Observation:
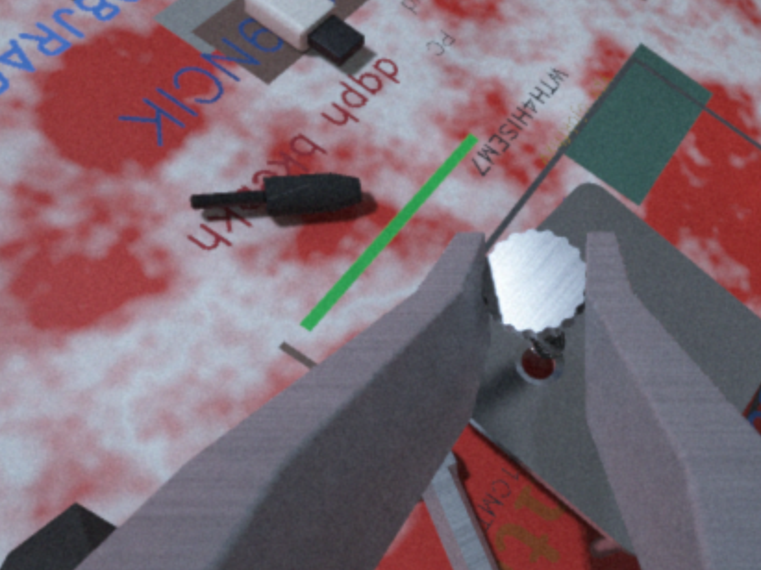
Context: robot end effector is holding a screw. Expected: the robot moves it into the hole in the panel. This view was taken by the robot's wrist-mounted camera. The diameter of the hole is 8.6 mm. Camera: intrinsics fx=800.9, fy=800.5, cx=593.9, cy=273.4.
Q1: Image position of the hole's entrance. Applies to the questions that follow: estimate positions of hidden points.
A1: (539, 361)
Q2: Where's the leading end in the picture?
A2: (548, 343)
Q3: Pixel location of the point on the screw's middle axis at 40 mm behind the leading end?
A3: (537, 292)
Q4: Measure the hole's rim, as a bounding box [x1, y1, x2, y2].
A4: [522, 344, 557, 378]
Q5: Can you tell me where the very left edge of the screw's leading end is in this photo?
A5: (532, 342)
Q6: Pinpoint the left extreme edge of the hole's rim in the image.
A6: (522, 359)
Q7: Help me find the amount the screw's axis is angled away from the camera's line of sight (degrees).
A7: 14°
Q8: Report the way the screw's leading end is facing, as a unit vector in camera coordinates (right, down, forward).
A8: [0.00, 0.32, 0.95]
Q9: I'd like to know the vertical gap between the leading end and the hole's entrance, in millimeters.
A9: 7.7 mm
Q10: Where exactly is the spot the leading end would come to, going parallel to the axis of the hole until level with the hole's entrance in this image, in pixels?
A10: (539, 354)
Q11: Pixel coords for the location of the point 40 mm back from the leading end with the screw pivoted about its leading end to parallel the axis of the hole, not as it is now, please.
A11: (607, 270)
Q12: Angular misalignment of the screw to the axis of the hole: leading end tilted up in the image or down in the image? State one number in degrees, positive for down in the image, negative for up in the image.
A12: -8
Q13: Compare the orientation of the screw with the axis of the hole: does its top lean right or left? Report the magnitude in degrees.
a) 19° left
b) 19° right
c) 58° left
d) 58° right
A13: a
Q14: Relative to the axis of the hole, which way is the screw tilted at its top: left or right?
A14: left
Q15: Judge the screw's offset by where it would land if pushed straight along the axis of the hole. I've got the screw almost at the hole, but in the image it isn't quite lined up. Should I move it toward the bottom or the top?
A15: bottom
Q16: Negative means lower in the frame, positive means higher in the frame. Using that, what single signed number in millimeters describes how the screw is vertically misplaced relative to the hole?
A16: +1.7 mm
